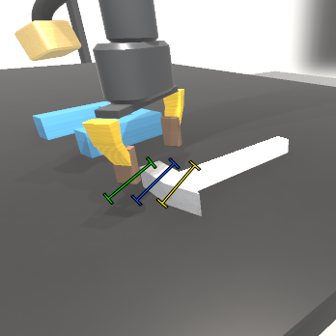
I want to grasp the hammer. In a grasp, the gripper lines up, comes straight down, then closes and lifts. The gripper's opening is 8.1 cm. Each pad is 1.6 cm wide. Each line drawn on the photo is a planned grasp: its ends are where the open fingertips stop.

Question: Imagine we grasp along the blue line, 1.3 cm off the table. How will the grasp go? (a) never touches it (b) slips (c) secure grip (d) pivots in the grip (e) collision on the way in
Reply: c
